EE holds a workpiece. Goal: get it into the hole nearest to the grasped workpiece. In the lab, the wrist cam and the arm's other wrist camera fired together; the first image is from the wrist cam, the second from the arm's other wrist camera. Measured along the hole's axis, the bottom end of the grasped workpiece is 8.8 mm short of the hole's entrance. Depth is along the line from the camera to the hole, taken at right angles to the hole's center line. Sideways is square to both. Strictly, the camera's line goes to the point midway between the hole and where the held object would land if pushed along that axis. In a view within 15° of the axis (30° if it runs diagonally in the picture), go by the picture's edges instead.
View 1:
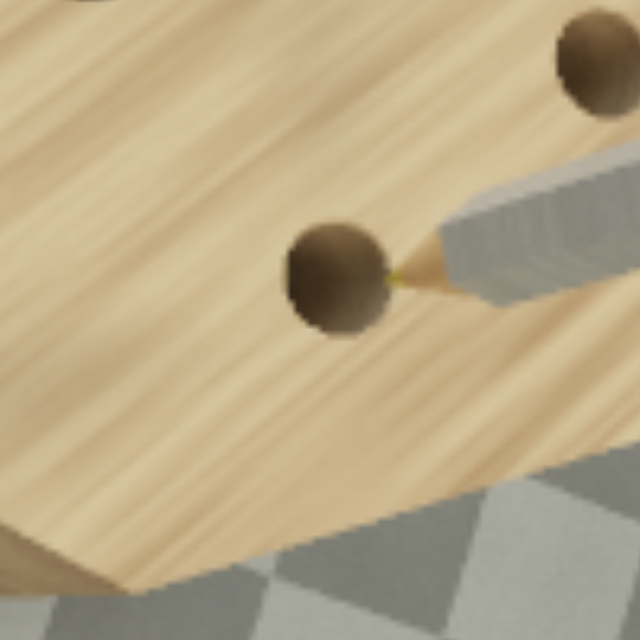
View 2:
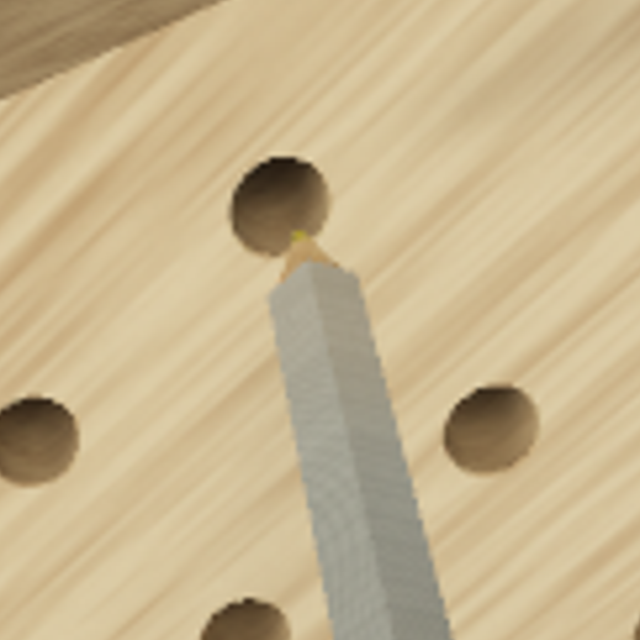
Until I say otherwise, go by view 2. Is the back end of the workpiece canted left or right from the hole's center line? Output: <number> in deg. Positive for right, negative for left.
-3.8

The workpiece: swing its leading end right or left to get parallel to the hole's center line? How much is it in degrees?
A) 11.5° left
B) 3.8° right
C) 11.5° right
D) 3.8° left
D

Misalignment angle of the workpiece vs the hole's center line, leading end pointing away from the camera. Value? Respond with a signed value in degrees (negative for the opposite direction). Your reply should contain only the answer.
-1.9

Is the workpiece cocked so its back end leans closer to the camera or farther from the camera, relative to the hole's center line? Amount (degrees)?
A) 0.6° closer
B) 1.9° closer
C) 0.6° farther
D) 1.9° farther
D

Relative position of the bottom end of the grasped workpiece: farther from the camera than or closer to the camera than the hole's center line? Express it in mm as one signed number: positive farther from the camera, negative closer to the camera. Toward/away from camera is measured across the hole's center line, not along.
-0.7
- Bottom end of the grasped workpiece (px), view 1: [391, 279]
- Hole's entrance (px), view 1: [339, 279]
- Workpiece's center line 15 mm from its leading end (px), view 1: [505, 245]
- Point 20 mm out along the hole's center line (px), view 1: [470, 249]
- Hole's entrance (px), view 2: [280, 207]
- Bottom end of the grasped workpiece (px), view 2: [299, 235]
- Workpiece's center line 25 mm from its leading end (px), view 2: [333, 383]
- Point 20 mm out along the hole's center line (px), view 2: [318, 300]
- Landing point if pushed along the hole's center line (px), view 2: [283, 196]
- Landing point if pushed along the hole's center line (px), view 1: [336, 291]

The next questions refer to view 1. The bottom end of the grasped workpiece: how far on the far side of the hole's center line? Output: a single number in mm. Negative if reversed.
-0.5
